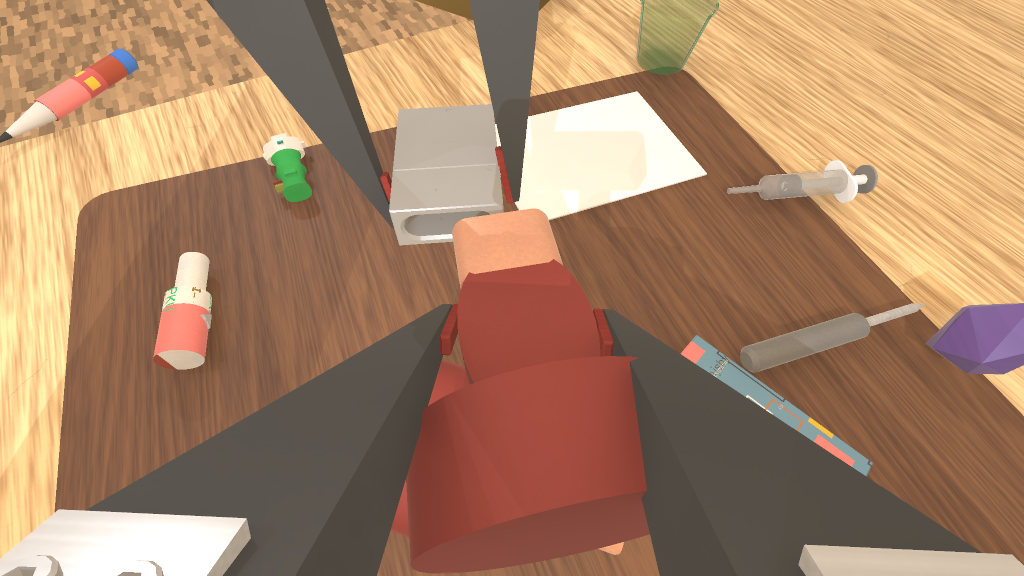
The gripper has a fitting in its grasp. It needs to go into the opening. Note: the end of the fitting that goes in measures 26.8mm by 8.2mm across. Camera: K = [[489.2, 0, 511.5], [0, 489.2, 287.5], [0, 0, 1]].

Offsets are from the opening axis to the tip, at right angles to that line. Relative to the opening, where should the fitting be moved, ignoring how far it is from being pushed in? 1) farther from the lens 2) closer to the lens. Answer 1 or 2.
1

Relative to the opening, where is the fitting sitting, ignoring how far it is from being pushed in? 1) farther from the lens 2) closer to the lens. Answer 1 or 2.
2

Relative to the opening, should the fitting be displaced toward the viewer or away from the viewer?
Away from the viewer

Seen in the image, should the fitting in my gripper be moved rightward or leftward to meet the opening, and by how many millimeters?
Leftward, 15 mm

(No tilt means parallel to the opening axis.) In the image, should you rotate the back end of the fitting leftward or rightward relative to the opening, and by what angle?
Leftward, 6°

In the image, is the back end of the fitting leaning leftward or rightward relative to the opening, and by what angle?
Rightward, 6°

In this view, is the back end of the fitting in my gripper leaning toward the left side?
No
